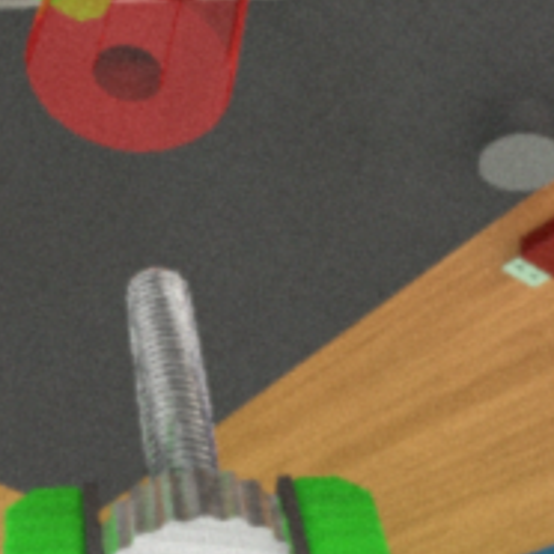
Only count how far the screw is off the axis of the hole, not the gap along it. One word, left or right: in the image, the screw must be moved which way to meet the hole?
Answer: left
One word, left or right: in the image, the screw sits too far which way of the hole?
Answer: right
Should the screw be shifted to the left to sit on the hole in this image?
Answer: Yes
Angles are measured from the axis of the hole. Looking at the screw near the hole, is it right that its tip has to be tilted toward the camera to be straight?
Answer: Yes
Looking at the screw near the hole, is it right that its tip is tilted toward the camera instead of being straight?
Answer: No
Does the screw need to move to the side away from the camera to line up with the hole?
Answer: No
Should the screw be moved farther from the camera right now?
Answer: No
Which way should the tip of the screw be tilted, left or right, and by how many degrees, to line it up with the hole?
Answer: Right, 11.8 degrees
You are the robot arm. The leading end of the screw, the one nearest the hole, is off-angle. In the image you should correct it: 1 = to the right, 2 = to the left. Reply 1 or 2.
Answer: 1
